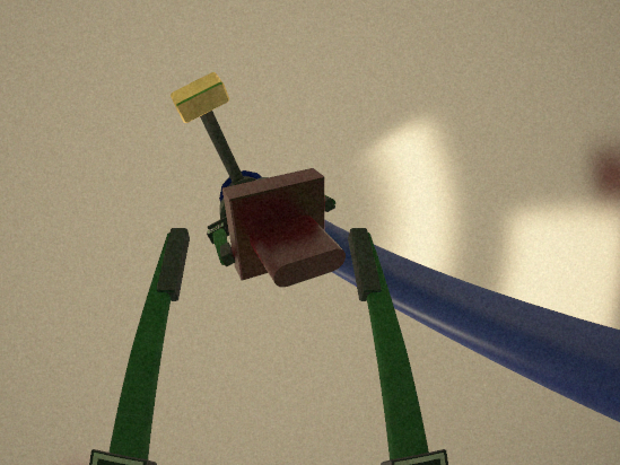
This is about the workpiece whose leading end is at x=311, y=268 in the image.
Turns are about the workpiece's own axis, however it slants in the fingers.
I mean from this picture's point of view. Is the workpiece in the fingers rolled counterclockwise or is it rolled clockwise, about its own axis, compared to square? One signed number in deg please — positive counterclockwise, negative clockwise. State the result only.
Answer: -18
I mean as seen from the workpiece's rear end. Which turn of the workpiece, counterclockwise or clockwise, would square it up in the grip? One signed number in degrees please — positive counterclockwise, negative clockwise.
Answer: -18
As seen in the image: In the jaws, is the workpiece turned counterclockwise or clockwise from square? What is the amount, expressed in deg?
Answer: clockwise, 18°
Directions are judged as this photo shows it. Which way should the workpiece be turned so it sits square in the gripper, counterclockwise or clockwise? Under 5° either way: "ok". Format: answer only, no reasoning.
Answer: counterclockwise
